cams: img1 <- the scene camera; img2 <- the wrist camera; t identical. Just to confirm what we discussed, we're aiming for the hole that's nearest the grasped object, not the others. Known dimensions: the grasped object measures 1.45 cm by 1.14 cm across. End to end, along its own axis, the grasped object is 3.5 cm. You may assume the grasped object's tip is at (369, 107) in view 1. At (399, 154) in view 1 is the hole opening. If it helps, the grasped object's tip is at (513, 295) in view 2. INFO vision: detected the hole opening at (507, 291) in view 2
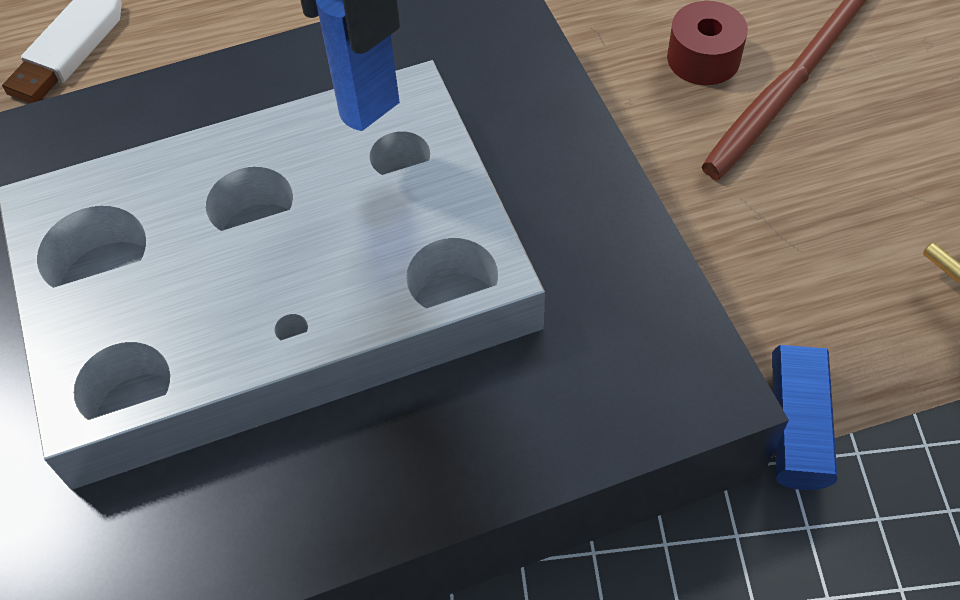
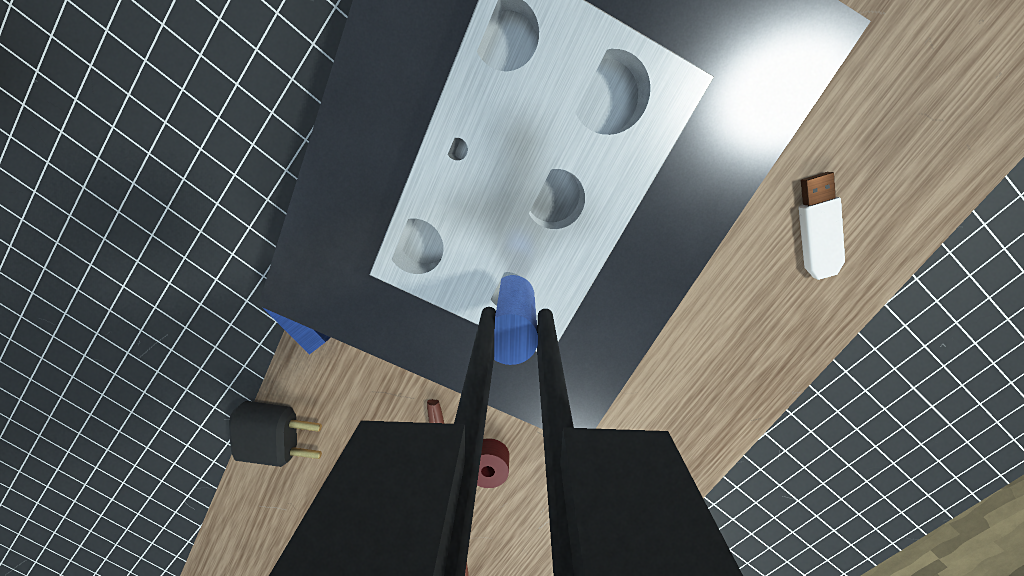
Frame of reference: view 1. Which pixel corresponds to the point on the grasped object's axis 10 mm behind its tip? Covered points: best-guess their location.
(364, 77)

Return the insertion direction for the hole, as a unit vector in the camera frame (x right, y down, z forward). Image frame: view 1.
[0.03, 0.53, 0.85]

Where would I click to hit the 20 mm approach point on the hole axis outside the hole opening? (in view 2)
(505, 309)

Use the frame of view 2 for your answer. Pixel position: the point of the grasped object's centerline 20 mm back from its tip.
(511, 317)

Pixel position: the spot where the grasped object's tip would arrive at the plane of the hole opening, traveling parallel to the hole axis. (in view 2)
(514, 278)

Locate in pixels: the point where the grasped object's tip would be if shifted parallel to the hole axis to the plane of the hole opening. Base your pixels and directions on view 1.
(378, 161)

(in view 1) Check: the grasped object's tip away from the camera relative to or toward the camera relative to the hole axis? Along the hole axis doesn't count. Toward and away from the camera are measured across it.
toward

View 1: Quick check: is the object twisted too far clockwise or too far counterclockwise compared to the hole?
counterclockwise

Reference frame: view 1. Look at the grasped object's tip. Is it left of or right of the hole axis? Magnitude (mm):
6 mm left

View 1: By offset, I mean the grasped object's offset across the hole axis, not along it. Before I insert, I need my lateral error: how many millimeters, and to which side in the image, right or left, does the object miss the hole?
6 mm, left

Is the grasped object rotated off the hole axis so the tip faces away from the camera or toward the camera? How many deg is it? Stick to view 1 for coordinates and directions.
0.0°

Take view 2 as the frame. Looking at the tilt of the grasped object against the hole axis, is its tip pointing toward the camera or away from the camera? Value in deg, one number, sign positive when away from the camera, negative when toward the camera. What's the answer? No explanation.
0.0

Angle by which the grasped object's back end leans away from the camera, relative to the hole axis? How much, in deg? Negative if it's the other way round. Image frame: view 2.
0.0

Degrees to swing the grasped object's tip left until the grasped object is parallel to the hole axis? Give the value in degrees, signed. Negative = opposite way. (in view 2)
0.0
